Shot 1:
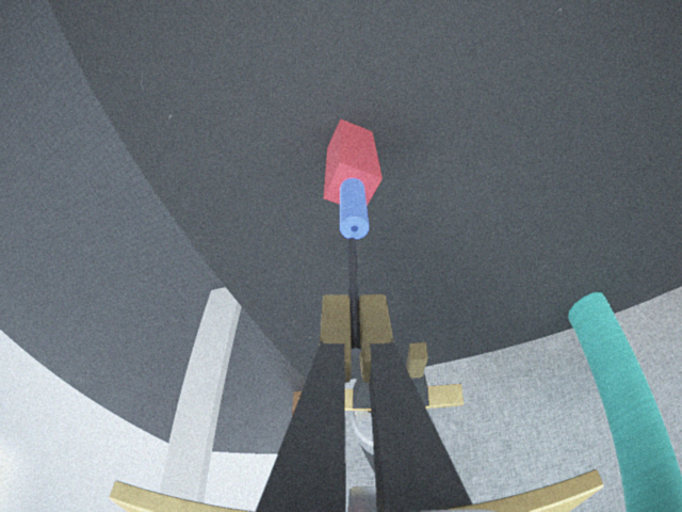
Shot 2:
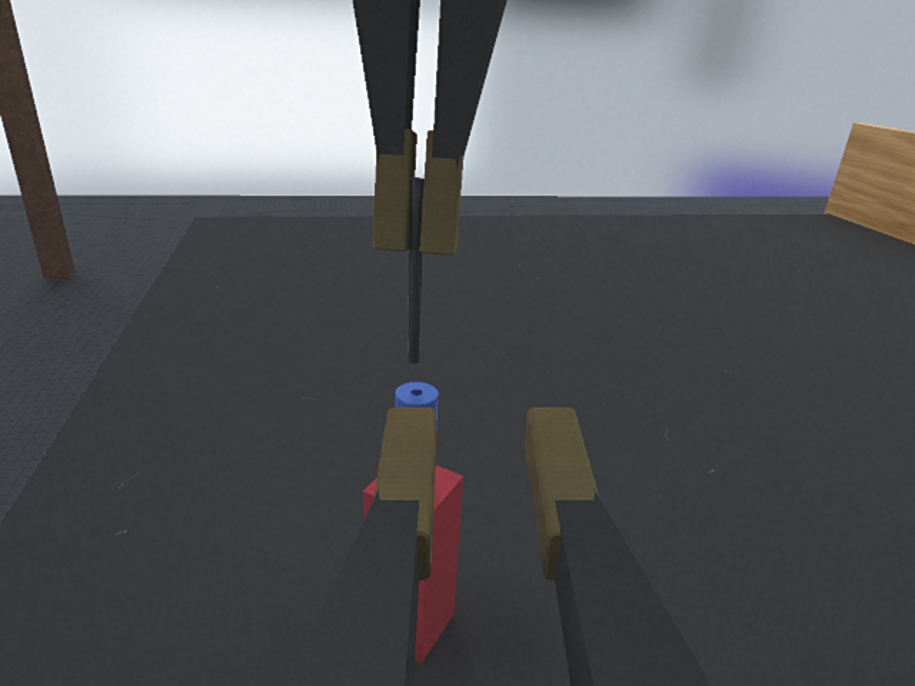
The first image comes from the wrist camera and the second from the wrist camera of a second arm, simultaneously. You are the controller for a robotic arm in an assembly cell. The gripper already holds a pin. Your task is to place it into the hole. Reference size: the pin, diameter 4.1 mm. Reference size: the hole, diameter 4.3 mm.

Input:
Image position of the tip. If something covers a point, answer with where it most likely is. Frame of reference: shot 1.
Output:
(351, 240)
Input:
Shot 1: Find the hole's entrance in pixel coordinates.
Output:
(354, 228)
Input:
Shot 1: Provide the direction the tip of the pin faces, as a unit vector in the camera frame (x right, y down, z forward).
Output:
[0.00, -0.68, 0.73]
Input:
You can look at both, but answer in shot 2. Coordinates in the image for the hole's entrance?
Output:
(416, 392)
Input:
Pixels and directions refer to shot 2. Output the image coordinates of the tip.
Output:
(413, 361)
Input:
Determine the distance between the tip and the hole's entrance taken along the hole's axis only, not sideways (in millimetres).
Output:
11 mm
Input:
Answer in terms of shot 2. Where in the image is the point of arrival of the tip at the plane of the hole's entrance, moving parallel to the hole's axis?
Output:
(412, 389)
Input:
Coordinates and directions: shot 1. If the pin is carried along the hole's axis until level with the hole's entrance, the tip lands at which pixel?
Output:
(351, 226)
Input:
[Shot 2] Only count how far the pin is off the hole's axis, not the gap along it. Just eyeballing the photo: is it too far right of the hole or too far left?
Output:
It's too far left.
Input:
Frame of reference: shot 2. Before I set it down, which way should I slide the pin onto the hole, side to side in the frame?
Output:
Right
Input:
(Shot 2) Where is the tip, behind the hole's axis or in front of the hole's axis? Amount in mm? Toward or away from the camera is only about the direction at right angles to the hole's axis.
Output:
Behind, 2 mm
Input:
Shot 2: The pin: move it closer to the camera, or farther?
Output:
Closer
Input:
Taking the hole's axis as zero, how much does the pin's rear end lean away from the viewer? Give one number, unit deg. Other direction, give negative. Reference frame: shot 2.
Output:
0
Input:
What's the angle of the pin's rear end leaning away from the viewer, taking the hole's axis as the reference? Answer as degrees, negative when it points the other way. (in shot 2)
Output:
0
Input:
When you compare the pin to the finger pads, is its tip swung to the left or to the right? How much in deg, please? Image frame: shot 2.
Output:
0°
